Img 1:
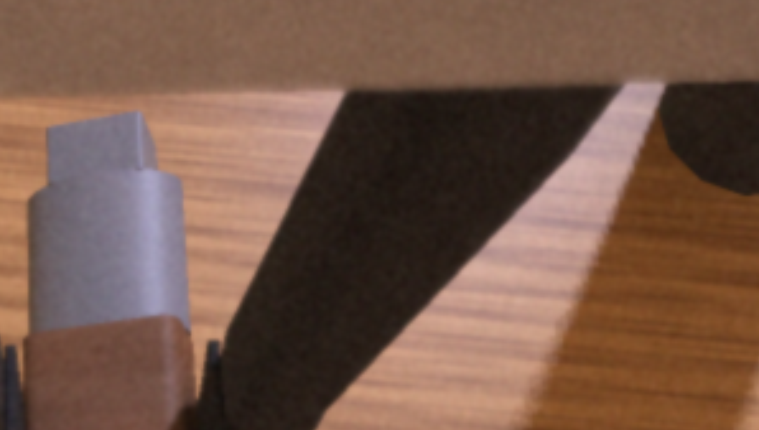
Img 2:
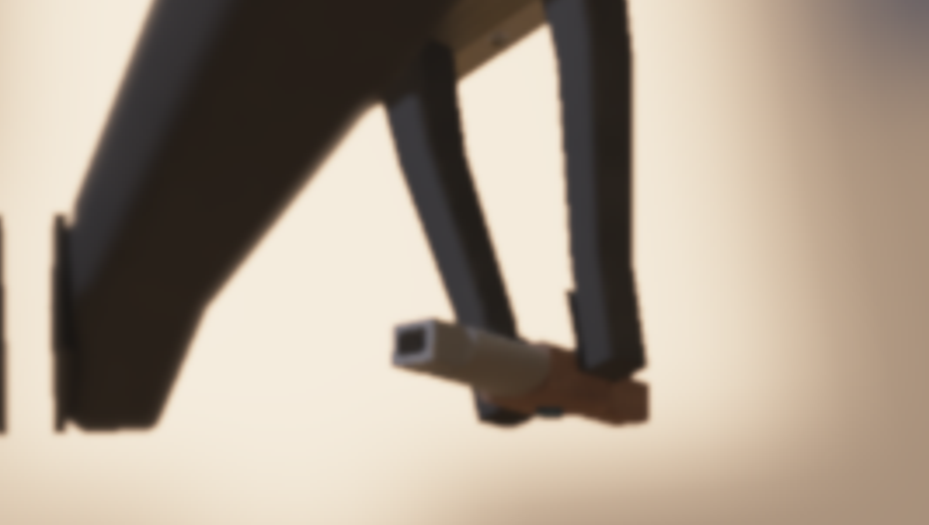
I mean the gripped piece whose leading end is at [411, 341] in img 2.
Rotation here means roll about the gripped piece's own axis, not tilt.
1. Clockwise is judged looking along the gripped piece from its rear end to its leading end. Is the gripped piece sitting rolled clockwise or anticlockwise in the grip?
anticlockwise
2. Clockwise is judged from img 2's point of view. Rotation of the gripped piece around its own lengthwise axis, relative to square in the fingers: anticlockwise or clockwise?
clockwise
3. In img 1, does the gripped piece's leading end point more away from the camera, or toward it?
away
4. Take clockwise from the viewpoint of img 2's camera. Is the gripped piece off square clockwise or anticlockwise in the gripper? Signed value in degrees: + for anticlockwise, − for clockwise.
-15
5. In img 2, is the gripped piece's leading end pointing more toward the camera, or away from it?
toward
